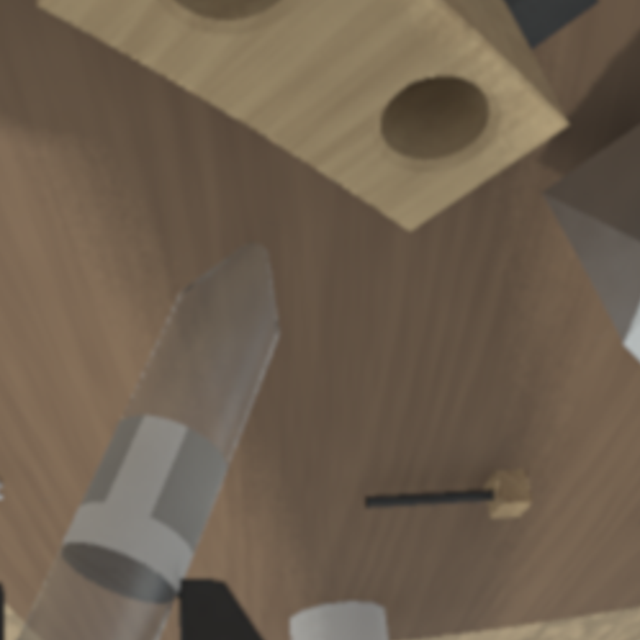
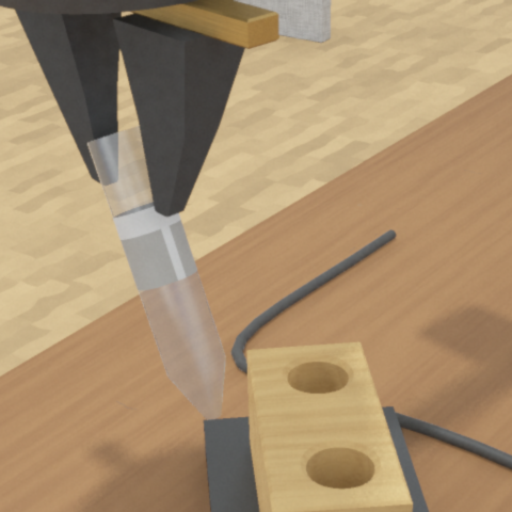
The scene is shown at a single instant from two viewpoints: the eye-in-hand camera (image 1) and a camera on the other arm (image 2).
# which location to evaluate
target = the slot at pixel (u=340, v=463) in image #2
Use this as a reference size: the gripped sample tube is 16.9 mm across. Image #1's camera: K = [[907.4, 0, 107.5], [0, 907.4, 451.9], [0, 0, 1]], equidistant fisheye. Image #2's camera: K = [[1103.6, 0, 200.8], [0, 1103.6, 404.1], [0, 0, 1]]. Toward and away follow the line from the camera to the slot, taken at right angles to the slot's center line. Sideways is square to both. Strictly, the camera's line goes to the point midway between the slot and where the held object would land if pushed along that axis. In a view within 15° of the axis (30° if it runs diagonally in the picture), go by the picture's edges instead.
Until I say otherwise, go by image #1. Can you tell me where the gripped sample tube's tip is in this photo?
(255, 251)
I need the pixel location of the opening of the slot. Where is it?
(437, 125)
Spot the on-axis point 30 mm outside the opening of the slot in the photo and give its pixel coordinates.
(488, 267)
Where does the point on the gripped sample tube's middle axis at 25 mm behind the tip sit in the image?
(206, 367)
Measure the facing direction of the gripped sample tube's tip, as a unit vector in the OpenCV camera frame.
[0.38, -0.82, 0.42]
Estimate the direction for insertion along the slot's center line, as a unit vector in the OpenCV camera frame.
[-0.03, -0.88, 0.47]
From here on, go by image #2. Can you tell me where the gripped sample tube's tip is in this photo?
(213, 417)
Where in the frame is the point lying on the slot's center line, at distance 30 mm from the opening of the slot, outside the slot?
(342, 371)
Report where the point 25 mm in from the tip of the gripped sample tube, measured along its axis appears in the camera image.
(185, 333)
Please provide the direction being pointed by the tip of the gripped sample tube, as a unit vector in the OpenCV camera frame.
[0.31, 0.92, 0.25]
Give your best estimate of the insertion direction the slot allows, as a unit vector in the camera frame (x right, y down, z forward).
[0.05, 0.82, 0.57]
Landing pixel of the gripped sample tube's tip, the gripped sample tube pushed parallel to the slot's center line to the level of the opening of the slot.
(215, 447)
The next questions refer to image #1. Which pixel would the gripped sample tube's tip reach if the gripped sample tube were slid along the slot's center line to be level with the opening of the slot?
(248, 205)
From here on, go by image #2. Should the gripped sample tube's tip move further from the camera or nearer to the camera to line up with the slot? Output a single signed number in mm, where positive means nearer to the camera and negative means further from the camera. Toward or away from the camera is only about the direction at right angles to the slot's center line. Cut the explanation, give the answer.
8.2
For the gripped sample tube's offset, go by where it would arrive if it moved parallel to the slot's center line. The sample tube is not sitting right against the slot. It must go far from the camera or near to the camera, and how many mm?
Near to the camera, by 8.2 mm.
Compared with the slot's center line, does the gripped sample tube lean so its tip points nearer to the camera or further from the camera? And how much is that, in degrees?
18° nearer
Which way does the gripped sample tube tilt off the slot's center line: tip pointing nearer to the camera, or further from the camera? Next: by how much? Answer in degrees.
18° nearer
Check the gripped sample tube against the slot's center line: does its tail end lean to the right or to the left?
left
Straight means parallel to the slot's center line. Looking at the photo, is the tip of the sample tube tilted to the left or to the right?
To the right.
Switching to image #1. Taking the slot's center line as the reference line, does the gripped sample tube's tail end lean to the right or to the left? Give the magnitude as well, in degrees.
22° left
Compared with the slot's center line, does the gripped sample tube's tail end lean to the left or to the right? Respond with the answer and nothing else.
left
